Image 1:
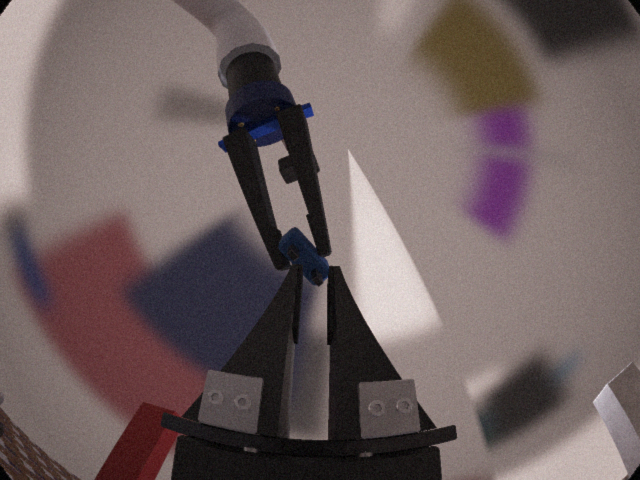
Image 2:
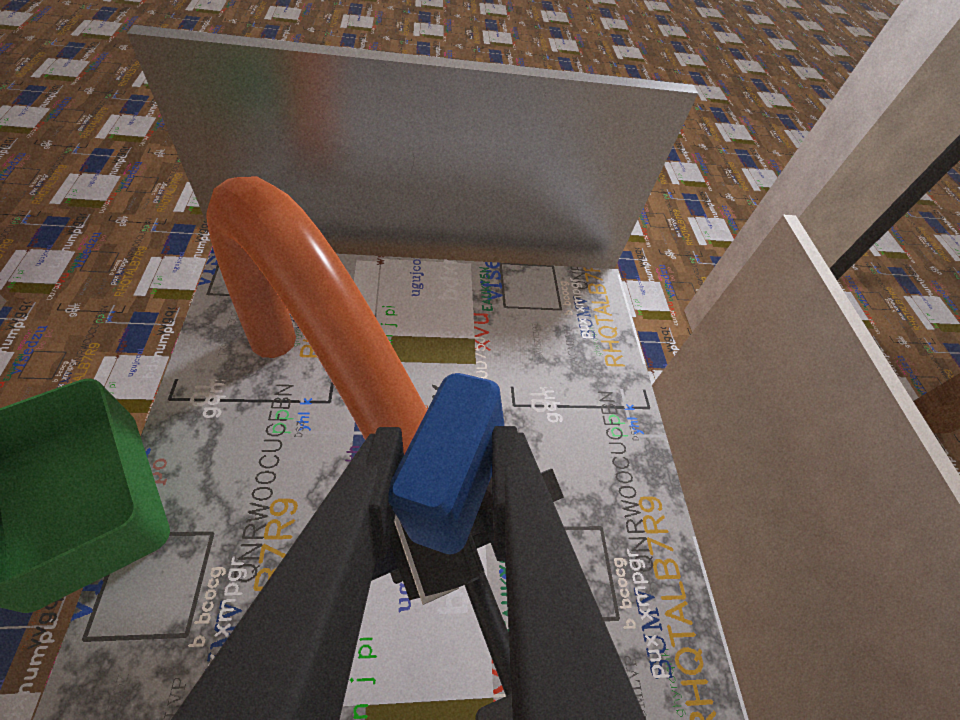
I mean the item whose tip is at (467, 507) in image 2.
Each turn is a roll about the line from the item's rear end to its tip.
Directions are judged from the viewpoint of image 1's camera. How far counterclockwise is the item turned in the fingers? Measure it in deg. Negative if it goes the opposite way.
+20.6
